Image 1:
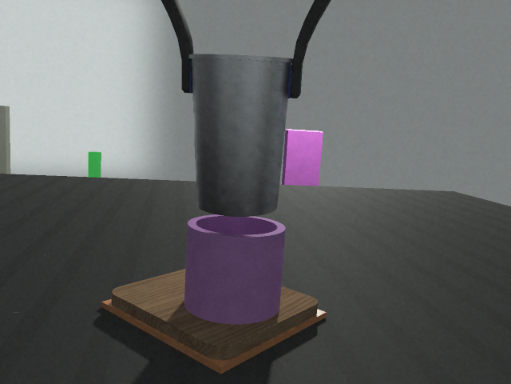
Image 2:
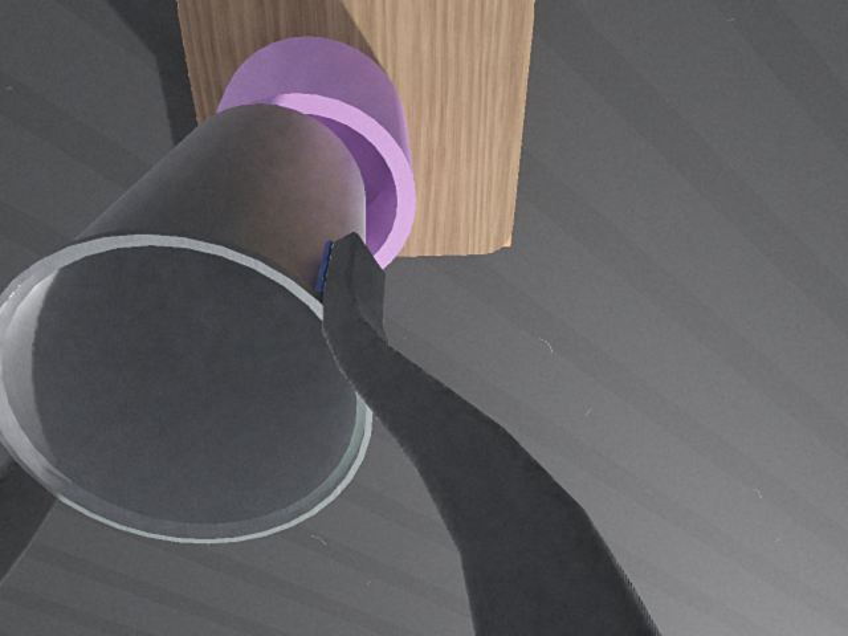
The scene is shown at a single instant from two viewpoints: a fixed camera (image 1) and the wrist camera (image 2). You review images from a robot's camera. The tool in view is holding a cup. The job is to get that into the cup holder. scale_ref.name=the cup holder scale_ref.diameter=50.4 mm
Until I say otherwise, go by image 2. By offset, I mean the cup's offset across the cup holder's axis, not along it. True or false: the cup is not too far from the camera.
True

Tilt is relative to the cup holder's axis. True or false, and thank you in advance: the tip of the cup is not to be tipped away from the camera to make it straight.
True

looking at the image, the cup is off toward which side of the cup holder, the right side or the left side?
the left side

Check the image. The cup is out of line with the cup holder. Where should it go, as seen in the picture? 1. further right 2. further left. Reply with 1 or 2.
1

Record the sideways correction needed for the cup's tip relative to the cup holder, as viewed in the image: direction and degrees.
Left, 4°

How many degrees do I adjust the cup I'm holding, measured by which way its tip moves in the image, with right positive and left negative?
-4°
